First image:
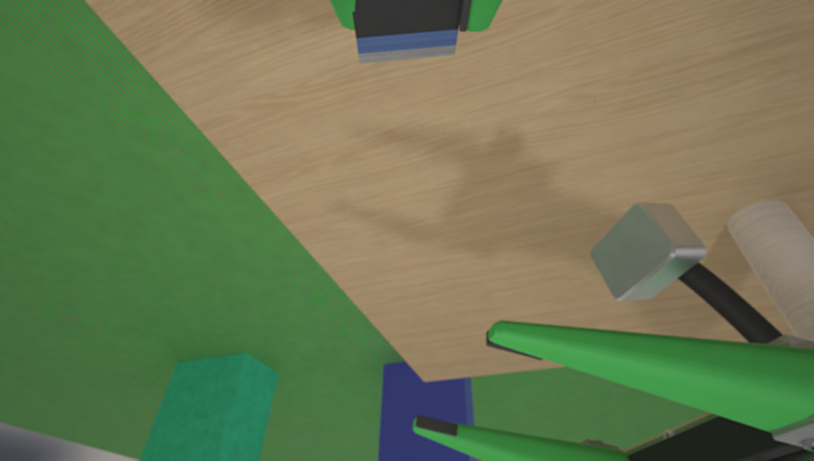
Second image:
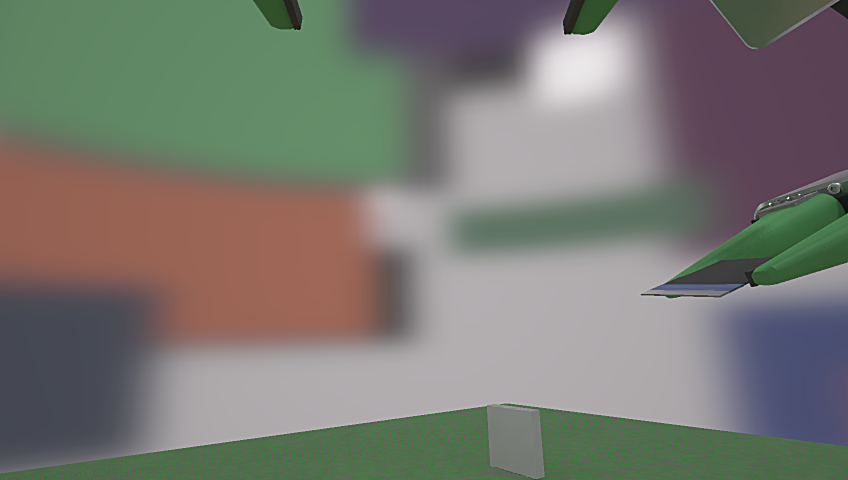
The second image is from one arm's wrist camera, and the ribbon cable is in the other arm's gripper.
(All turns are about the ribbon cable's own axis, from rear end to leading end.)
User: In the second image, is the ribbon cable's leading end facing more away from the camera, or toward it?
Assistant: Toward

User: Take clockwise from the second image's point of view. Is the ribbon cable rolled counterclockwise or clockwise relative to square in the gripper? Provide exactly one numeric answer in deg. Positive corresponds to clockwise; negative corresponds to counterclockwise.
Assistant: +8

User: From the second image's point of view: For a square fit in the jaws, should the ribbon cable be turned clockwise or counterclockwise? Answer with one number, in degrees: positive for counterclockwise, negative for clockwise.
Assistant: +8
